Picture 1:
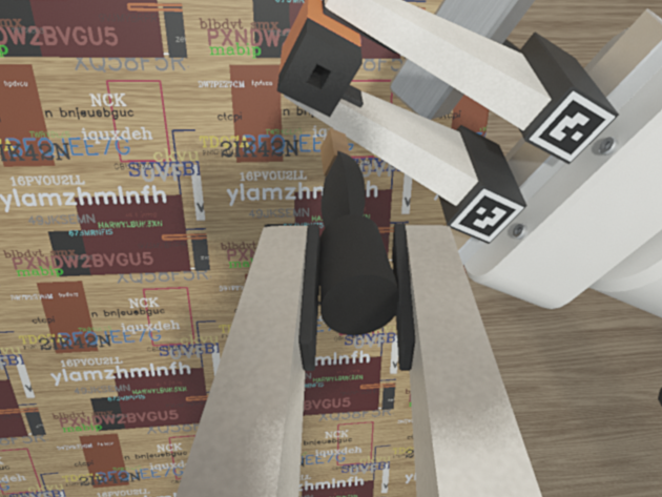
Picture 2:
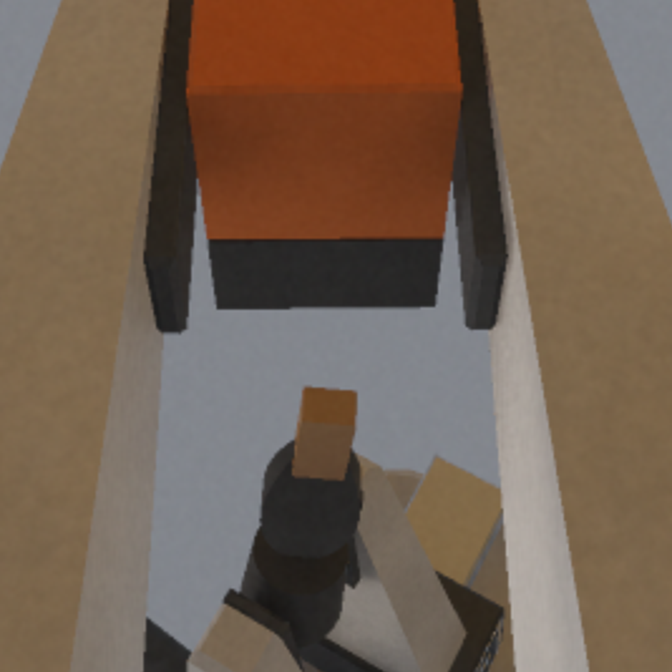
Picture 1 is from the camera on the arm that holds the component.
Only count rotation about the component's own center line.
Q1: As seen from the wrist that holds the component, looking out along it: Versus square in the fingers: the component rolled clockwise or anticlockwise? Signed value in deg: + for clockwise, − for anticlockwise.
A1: 27
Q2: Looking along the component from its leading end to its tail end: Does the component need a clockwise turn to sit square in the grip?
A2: yes
